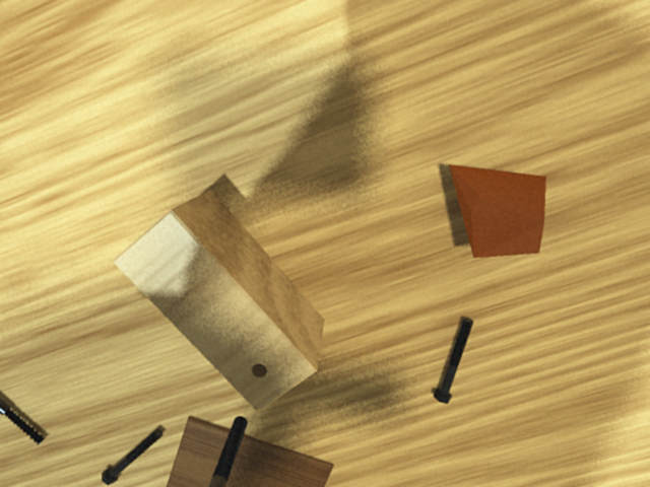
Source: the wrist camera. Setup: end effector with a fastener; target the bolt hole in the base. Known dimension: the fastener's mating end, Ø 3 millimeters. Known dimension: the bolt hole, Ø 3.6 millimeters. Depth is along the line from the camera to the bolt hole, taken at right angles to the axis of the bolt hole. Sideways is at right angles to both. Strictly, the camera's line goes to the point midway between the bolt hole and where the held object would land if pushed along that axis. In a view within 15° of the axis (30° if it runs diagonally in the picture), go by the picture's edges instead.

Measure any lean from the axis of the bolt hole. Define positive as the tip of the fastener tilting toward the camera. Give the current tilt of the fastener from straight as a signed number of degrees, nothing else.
8.5
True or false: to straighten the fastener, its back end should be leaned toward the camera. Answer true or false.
true
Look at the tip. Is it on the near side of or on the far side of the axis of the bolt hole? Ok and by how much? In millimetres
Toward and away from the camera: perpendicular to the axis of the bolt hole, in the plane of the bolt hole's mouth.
far side, 5.0 mm
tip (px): [241, 420]
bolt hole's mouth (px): [259, 370]
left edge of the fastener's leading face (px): [234, 418]
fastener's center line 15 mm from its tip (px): [218, 483]
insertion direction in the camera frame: [0.04, -0.29, 0.96]
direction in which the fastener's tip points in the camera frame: [0.09, -0.42, 0.90]
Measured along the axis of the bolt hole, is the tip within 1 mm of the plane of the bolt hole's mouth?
no
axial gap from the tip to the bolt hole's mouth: 11.9 mm
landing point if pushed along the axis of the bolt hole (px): [253, 388]
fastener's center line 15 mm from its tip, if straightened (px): [220, 475]
